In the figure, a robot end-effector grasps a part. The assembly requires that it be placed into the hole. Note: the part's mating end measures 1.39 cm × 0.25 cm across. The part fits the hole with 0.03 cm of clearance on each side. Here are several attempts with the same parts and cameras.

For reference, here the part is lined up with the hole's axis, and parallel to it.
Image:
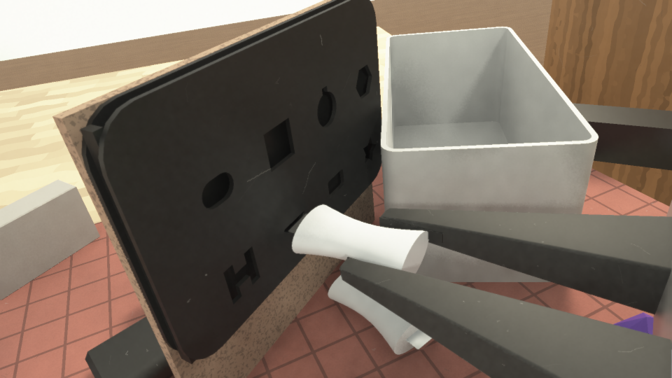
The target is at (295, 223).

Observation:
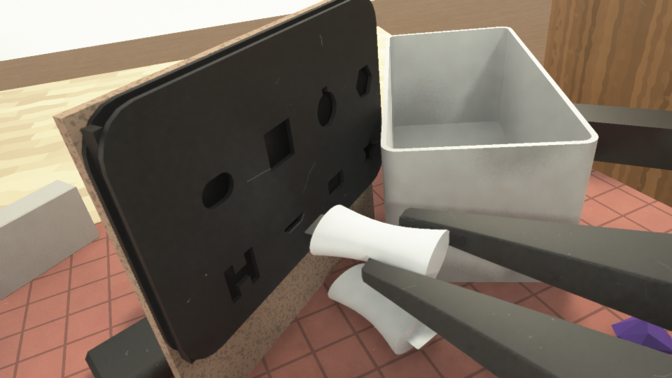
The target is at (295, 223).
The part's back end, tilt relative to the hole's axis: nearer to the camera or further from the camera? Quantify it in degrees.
further, 1.2°
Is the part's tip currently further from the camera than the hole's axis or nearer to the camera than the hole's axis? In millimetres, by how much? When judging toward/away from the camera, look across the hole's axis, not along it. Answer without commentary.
nearer, 1 mm
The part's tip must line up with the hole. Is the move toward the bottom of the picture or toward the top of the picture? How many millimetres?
down, 1 mm
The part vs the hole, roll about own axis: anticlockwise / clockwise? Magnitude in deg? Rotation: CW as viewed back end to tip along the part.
0.0°
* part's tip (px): (313, 225)
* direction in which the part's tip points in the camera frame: [-0.87, -0.19, 0.46]

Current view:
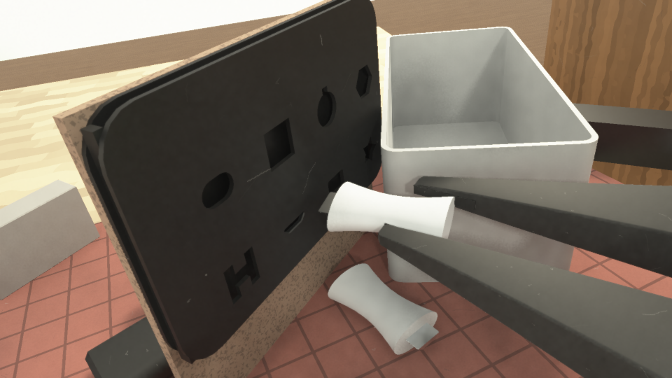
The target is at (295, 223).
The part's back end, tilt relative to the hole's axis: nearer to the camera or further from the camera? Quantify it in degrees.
further, 6.8°
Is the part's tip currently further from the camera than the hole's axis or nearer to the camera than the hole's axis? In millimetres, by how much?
further, 8 mm
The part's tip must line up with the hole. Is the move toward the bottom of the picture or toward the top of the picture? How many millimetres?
down, 12 mm
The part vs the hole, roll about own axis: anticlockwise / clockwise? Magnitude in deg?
anticlockwise, 4.8°
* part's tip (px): (324, 203)
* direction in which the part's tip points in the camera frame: [-0.92, -0.13, 0.37]

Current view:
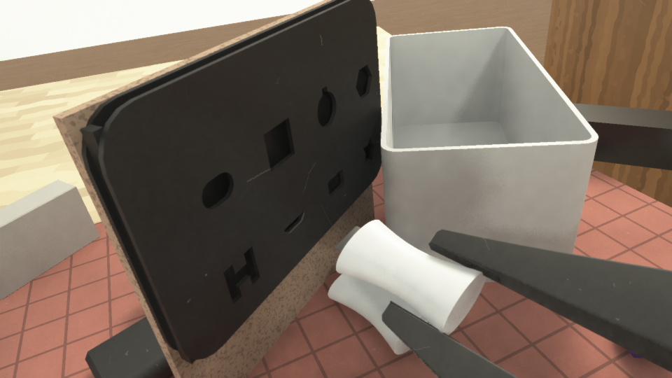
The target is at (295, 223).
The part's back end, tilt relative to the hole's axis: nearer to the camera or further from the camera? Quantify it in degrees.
nearer, 6.8°
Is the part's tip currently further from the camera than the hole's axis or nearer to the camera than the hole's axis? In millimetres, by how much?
0 mm
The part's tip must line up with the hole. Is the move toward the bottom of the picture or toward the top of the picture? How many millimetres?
0 mm
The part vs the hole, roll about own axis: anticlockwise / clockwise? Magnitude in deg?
anticlockwise, 10.4°
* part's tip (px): (345, 238)
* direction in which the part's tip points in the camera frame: [-0.73, -0.34, 0.59]

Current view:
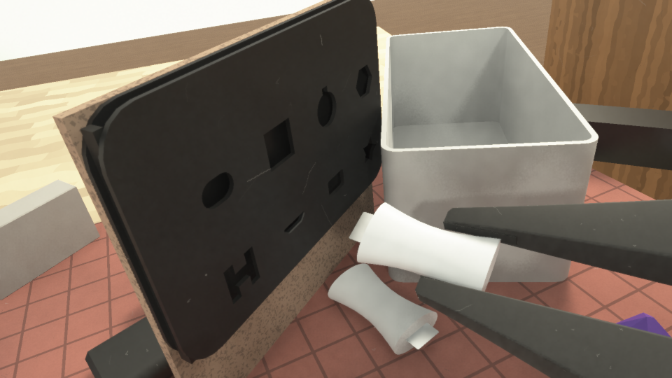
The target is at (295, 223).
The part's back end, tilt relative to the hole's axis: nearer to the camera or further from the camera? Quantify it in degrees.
further, 4.4°
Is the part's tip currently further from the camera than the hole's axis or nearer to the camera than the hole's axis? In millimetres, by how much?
further, 2 mm
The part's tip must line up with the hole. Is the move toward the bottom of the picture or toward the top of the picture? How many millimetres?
down, 6 mm
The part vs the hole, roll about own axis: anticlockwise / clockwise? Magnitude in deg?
anticlockwise, 18.4°
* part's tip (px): (356, 226)
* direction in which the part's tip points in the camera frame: [-0.87, -0.27, 0.42]

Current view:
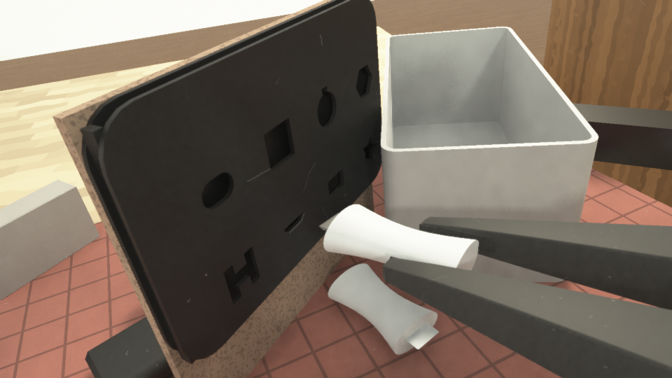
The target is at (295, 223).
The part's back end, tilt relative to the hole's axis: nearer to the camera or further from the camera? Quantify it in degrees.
nearer, 0.6°
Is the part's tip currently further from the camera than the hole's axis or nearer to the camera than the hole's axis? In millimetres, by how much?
nearer, 12 mm
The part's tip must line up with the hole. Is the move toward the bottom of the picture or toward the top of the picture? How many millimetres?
down, 4 mm
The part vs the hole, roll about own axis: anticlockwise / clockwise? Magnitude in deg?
clockwise, 11.3°
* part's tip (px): (328, 222)
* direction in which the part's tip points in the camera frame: [-0.84, -0.24, 0.49]

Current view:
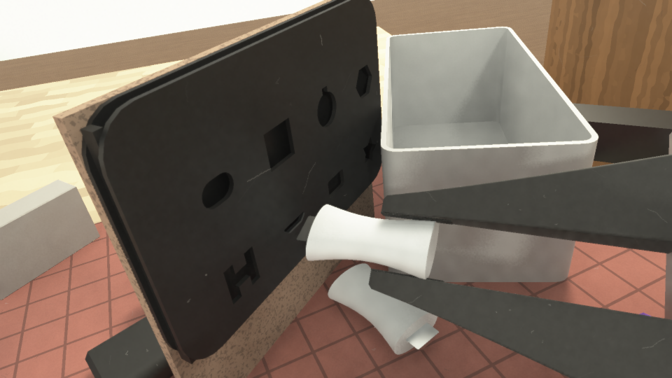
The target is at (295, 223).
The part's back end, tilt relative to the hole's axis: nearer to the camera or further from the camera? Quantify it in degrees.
further, 7.2°
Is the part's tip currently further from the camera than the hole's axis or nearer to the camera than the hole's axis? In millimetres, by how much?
nearer, 3 mm
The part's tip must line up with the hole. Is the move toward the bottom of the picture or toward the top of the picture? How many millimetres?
up, 1 mm
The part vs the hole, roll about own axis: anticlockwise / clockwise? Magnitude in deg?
anticlockwise, 9.3°
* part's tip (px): (303, 229)
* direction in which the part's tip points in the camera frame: [-0.93, -0.10, 0.35]

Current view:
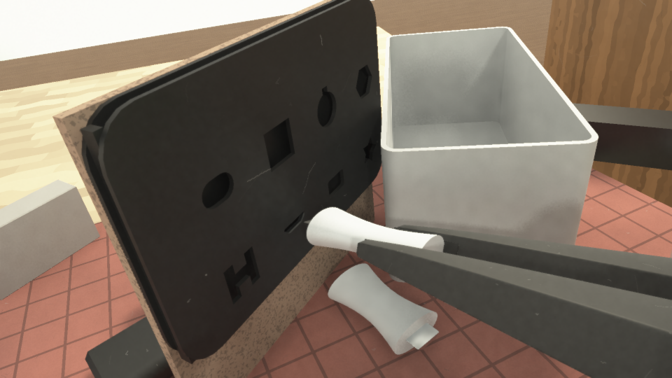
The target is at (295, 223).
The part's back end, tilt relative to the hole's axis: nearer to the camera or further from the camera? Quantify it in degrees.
nearer, 2.2°
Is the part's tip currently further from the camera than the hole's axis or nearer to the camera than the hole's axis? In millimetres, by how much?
further, 2 mm
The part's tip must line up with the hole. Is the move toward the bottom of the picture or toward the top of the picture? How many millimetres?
down, 3 mm
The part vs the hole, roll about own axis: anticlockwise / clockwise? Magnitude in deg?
clockwise, 25.1°
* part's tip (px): (312, 222)
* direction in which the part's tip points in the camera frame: [-0.83, -0.20, 0.51]
